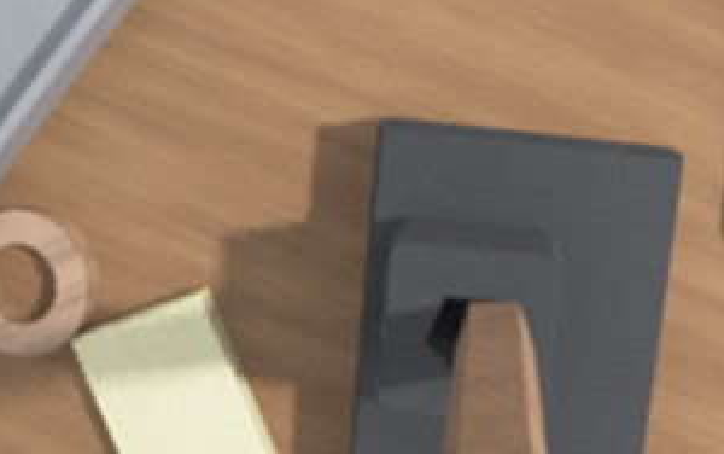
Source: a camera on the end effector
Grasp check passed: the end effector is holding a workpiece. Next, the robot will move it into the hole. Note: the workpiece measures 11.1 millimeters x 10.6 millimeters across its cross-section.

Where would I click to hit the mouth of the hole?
[467, 335]
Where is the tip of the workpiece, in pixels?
[494, 333]
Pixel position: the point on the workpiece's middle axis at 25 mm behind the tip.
[494, 383]
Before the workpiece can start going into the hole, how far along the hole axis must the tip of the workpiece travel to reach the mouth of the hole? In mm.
Hard to tell when looking along the axis: about 0 to 13 mm. A side view would settle it.
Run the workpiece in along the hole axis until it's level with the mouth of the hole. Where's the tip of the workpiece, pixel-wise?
[494, 330]
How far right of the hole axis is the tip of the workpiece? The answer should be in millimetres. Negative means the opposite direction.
4
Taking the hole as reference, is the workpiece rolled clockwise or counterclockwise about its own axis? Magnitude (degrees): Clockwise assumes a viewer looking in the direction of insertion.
6° counterclockwise
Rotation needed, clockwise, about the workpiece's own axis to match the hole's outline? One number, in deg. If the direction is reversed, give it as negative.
6
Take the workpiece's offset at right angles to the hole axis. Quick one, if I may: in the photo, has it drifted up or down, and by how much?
Up, 1 mm
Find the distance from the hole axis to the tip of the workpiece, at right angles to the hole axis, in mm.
4
